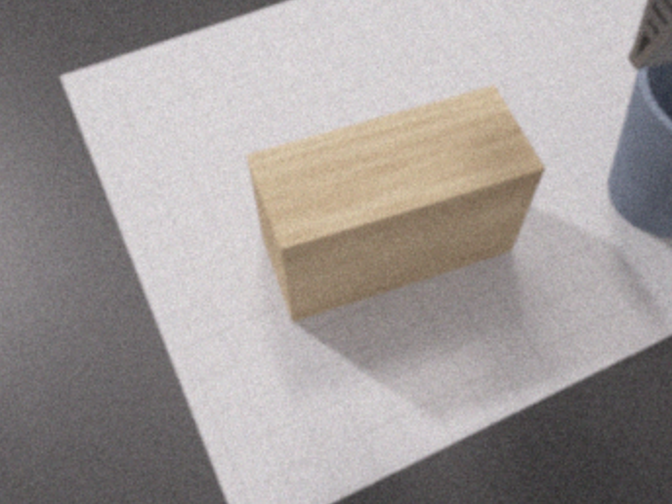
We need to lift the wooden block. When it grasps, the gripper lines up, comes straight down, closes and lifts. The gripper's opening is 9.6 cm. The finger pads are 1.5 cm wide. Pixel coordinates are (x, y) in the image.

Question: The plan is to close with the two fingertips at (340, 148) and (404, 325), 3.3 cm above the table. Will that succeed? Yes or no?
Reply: Yes
